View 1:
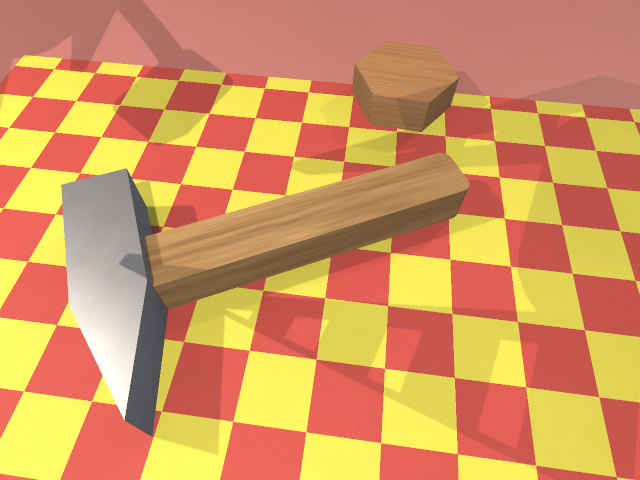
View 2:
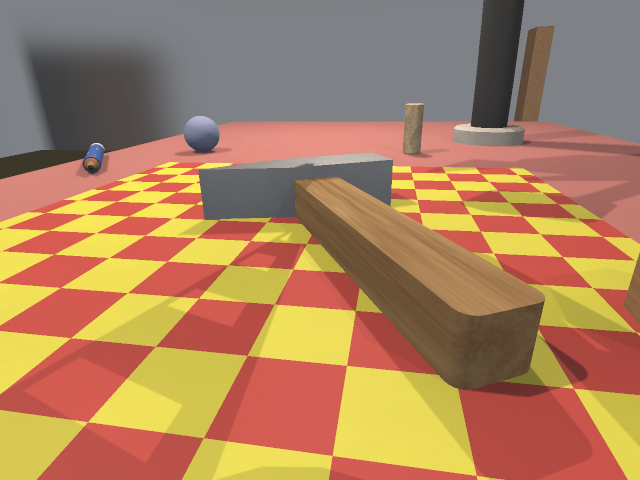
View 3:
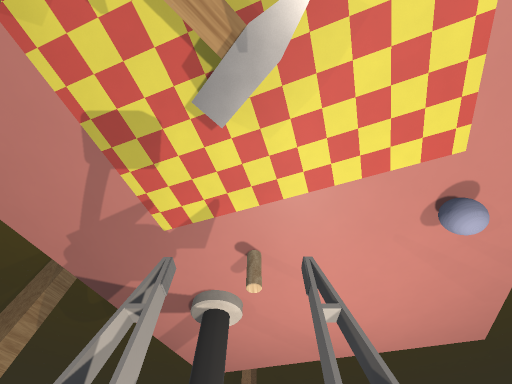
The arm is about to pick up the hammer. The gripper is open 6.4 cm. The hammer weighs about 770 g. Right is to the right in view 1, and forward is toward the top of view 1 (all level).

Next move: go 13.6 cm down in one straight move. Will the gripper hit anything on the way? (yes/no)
no
